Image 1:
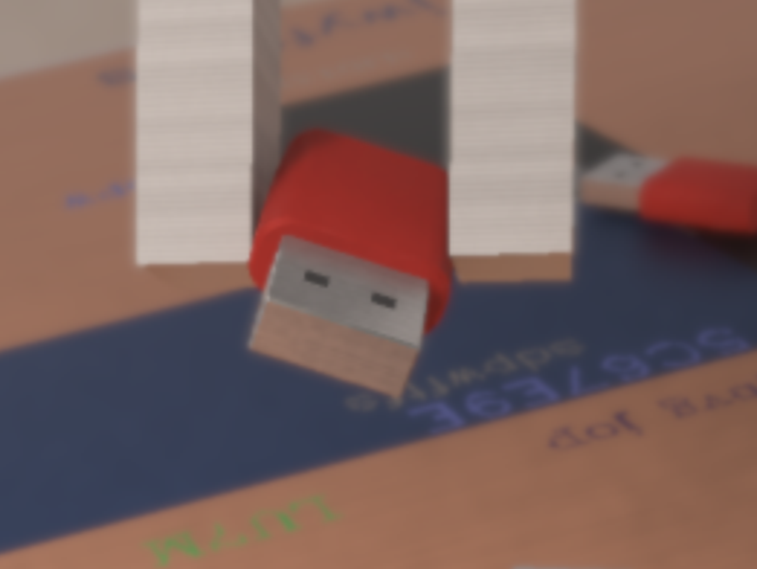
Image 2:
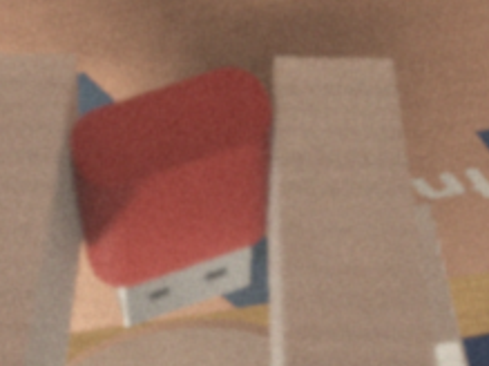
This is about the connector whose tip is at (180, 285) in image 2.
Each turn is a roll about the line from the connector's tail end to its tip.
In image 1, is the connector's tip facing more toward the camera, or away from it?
toward
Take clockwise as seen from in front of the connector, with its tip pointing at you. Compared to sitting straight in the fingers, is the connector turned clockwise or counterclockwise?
clockwise
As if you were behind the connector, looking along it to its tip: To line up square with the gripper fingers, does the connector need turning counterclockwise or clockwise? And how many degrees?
21° clockwise
